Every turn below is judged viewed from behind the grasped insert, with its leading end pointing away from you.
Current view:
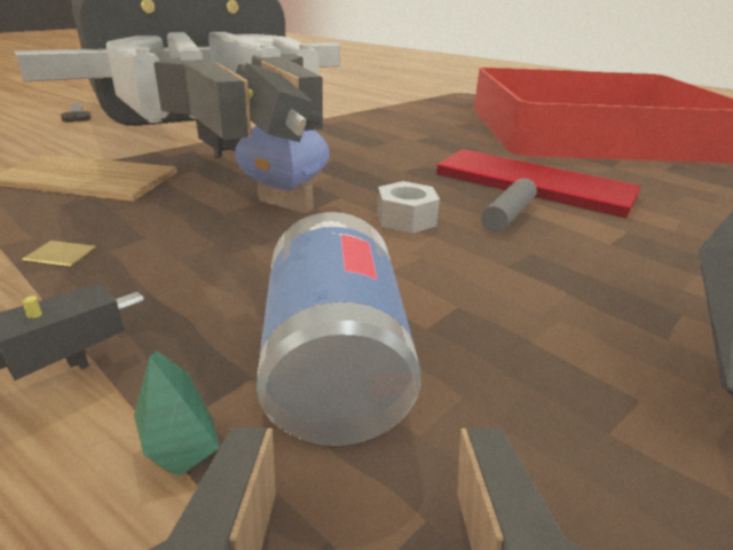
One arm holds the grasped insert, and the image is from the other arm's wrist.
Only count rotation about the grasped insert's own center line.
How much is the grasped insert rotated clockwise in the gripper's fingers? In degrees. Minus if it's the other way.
-19
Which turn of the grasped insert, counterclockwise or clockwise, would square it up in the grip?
clockwise
